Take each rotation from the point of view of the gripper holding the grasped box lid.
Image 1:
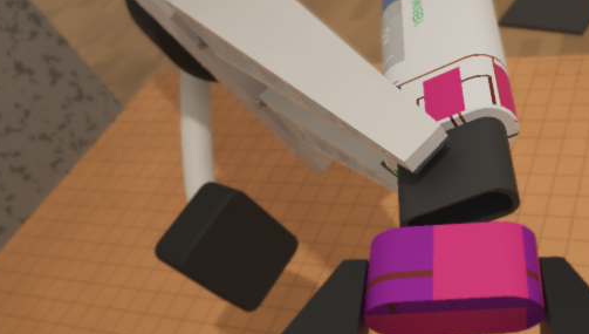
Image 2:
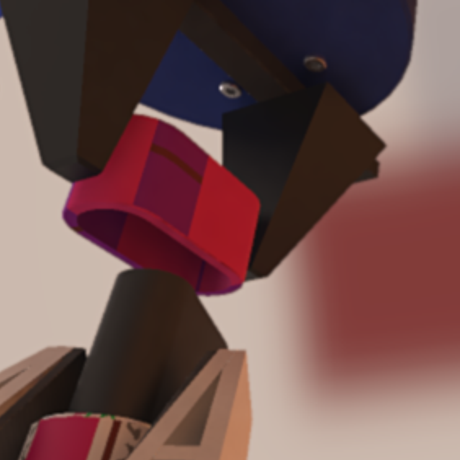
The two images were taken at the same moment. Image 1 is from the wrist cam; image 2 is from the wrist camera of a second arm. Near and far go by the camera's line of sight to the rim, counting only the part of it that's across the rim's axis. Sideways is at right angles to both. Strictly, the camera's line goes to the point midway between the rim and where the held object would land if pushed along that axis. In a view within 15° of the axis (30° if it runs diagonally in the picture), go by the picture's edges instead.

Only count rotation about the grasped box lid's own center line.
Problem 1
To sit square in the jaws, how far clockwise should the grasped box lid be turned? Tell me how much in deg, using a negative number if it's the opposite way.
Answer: 5
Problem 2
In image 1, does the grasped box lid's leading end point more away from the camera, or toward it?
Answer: away
